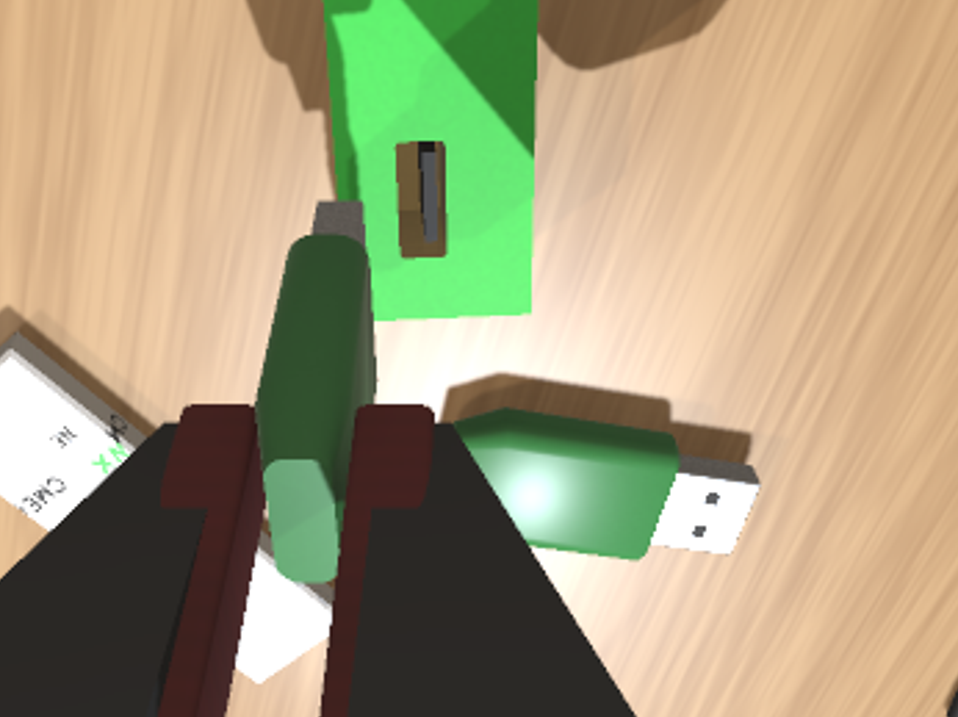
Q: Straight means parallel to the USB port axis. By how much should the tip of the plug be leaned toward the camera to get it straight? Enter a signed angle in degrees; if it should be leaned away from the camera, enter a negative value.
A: -3.9°

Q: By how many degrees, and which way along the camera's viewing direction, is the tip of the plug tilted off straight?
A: 3.9° toward the camera

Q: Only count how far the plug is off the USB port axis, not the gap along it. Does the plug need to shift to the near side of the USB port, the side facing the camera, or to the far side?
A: near

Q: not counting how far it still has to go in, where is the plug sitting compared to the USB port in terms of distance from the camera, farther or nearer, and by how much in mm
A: farther, 3.6 mm

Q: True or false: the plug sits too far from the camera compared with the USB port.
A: True

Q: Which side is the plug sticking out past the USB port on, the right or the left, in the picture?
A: left

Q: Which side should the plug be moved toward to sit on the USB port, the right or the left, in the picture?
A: right

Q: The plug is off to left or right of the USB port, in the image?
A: Left

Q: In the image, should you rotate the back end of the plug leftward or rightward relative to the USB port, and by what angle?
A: Rightward, 4.9°

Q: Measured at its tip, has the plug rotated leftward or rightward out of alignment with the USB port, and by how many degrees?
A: Rightward, 4.9°

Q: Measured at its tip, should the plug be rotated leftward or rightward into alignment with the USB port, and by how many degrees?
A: Leftward, 4.9°
